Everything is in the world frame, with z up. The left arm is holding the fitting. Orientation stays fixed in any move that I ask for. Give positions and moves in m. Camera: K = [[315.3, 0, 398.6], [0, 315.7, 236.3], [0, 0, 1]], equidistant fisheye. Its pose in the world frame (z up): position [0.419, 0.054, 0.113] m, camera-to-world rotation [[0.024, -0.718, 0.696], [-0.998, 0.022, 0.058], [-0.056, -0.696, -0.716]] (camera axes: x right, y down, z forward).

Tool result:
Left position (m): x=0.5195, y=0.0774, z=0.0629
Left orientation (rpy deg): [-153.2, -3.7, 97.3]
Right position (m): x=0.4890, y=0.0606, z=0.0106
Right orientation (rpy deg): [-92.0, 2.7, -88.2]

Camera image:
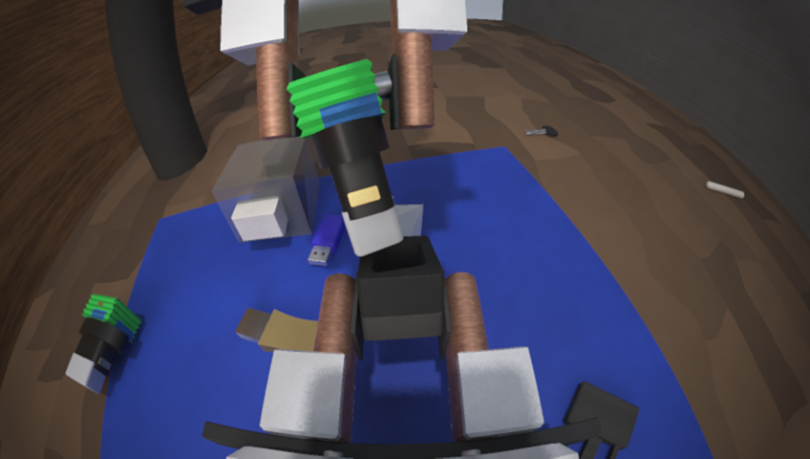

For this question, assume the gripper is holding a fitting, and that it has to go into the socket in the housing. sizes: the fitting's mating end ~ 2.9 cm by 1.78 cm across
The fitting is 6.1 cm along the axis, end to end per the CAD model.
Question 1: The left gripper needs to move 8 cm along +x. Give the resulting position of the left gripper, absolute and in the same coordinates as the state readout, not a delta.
x=0.5995, y=0.0774, z=0.0629
